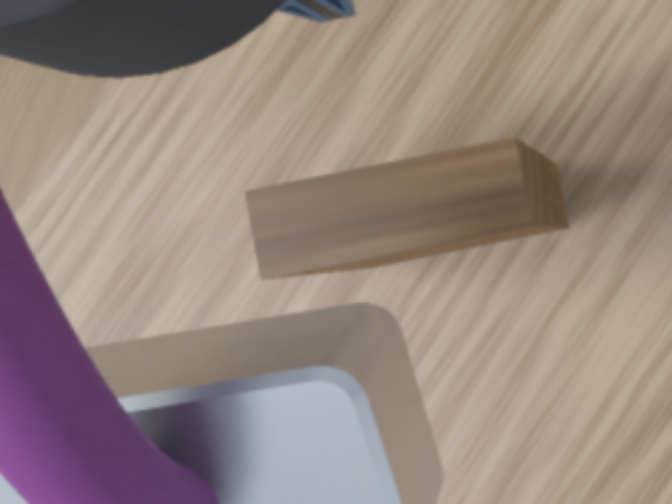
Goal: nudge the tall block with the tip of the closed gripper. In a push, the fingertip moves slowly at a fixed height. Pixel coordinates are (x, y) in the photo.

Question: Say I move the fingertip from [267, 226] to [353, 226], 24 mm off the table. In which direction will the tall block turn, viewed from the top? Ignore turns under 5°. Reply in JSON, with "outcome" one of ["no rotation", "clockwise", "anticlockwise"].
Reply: {"outcome": "no rotation"}
